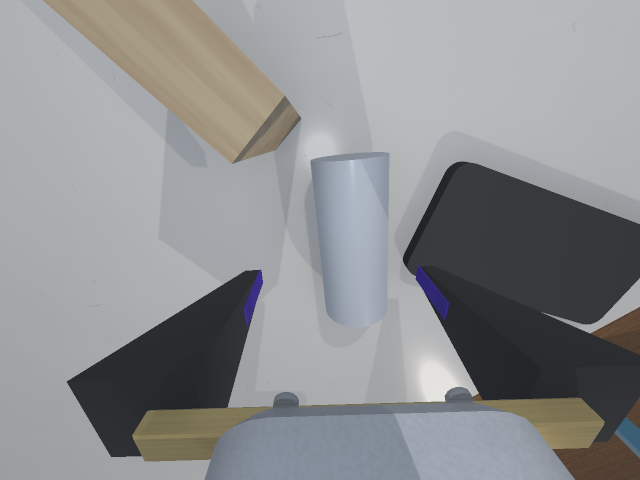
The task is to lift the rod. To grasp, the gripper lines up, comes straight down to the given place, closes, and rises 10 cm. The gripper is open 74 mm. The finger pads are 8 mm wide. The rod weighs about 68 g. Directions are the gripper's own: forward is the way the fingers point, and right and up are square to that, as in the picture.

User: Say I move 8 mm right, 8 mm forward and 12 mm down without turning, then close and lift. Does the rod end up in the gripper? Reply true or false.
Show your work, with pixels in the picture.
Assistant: Open fingertips: (282, 287) and (422, 284)
Their height above the table: 21 mm
Way in: clear.
The fingers overlap it by 13 mm from their tips.
Width at the pads: 32 mm
Once gripped, the pads press on it about 15° from head-on.
Weight: about 68 g
Center of mass: (352, 240), 25 mm horizontally from the middle of where it's gripped
The pads can hold that.
Answer: true

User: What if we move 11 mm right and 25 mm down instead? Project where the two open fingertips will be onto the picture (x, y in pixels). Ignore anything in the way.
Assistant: (288, 318) and (430, 314)

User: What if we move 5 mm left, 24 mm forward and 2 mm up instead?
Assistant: (262, 251) and (392, 248)

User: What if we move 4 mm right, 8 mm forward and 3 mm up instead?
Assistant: (271, 262) and (418, 258)

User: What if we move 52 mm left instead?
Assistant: (153, 278) and (308, 275)

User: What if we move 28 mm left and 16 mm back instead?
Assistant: (187, 298) and (364, 293)
